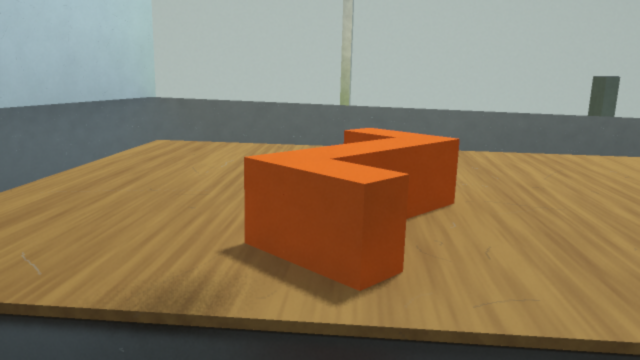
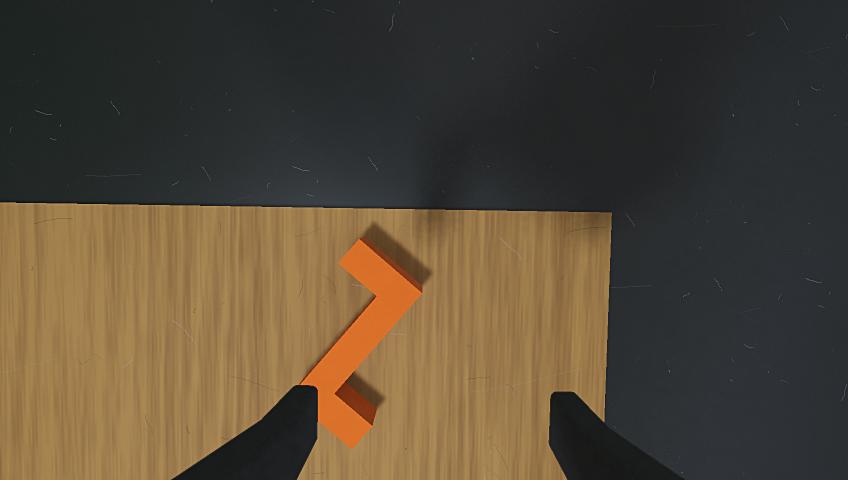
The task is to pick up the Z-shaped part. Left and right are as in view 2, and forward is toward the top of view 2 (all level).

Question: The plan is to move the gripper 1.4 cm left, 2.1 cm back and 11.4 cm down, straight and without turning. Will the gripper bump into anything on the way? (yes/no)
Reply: no

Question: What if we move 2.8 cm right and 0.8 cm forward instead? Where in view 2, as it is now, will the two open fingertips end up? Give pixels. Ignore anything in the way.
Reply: [409, 387] and [642, 393]

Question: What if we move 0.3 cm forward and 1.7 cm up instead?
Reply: [305, 425] and [563, 432]

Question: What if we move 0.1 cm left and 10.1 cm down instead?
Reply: [357, 336] and [501, 339]

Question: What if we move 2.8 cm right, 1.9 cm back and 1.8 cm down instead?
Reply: [412, 449] and [619, 454]

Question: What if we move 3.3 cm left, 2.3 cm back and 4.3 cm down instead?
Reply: [255, 429] and [436, 433]

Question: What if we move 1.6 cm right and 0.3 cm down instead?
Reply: [372, 410] and [599, 416]

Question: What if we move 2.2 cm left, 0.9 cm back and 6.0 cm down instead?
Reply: [295, 380] and [464, 384]

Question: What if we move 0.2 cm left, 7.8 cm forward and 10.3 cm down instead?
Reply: [356, 176] and [500, 179]
